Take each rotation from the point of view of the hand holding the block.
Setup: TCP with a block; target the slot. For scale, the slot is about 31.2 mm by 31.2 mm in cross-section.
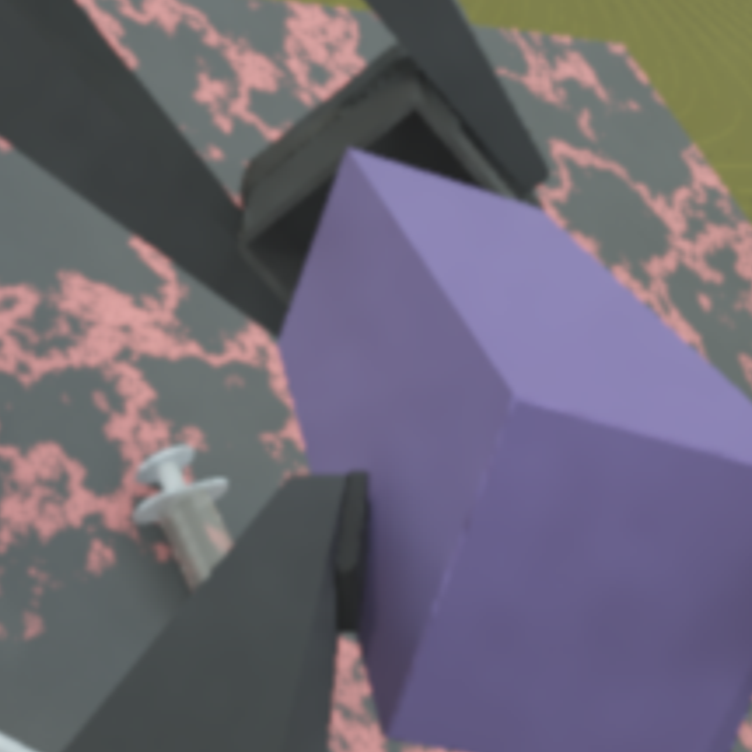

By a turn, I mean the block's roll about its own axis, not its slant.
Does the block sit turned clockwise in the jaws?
yes
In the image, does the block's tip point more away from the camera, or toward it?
away
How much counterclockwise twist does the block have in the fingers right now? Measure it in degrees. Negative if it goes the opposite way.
-21
